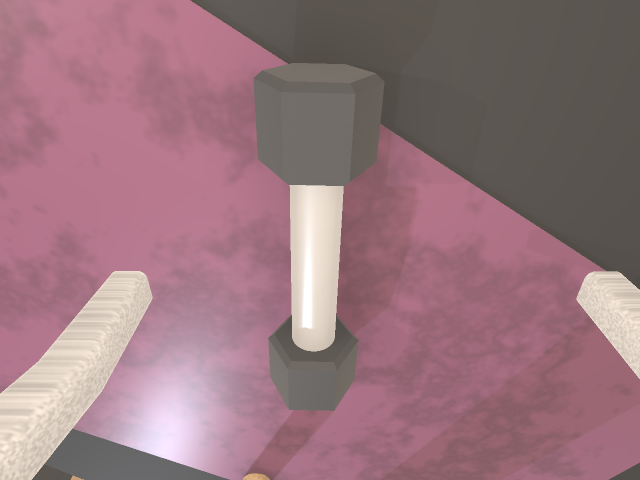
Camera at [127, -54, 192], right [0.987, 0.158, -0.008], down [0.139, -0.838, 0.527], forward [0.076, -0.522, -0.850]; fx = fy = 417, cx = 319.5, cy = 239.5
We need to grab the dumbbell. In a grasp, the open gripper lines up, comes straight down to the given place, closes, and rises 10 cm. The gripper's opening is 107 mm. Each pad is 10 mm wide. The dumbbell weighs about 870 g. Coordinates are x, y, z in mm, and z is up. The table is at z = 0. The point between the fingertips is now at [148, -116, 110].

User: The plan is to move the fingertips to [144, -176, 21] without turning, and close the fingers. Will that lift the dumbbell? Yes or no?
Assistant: Yes

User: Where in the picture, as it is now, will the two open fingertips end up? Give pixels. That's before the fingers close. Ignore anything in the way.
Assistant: [210, 268] and [422, 269]

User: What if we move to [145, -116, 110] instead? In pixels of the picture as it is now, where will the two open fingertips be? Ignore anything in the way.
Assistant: [140, 285] and [571, 286]

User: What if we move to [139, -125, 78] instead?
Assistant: [157, 244] and [488, 244]

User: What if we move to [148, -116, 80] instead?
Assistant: [184, 226] and [529, 226]

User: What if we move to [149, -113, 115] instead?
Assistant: [149, 290] and [603, 291]

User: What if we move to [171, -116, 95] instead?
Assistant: [251, 263] and [628, 263]

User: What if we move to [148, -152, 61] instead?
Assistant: [199, 279] and [470, 280]
